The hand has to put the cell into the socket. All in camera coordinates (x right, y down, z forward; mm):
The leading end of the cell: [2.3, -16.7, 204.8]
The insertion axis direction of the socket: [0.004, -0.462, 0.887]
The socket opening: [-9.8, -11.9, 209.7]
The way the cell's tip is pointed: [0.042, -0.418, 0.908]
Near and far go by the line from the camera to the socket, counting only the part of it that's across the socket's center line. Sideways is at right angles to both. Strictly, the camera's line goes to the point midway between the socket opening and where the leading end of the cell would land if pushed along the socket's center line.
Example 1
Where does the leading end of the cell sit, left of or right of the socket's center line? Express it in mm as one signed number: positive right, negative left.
+11.8

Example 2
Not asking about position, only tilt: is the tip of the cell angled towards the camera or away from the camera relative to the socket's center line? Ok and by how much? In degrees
2.7 deg away

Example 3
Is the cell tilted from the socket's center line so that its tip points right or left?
Right

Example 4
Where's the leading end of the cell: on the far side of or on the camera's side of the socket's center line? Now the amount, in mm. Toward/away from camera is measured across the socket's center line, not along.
7.1 mm to the camera's side
